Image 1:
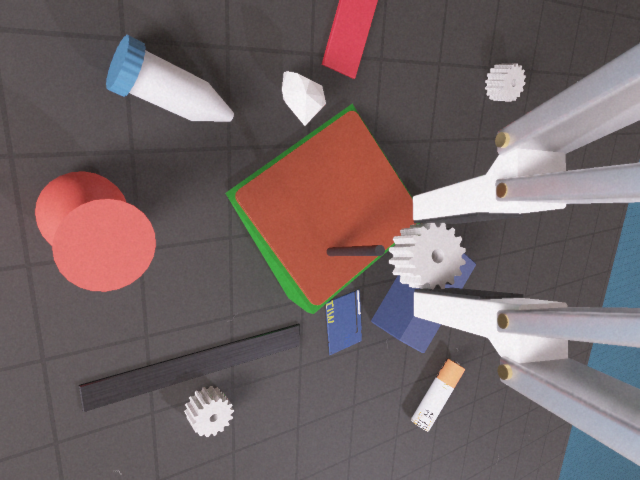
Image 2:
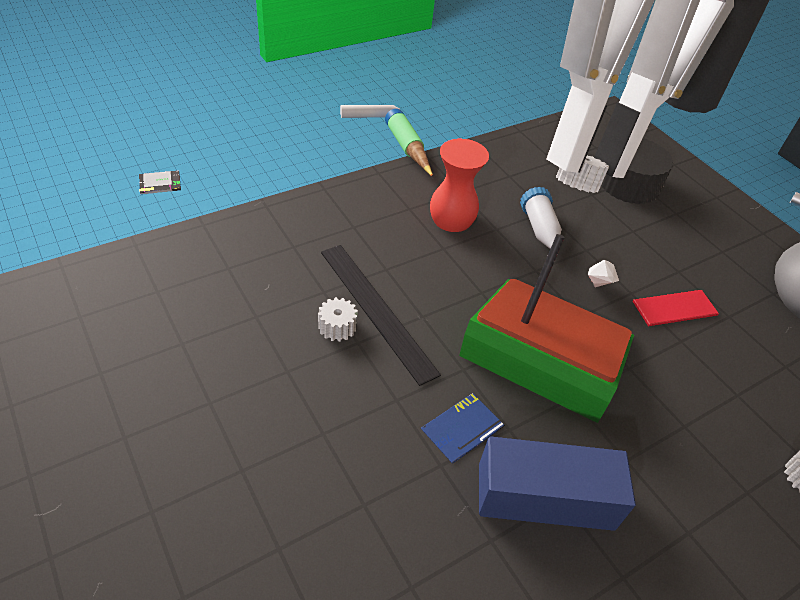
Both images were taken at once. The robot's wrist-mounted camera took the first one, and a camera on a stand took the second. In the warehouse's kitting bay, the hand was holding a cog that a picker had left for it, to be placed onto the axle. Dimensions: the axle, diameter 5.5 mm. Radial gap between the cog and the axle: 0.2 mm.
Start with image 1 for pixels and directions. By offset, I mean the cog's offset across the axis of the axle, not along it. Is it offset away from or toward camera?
Toward
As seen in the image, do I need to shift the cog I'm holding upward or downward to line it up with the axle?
upward
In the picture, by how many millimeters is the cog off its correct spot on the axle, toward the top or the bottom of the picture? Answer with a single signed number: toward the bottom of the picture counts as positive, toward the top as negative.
+2.9 mm
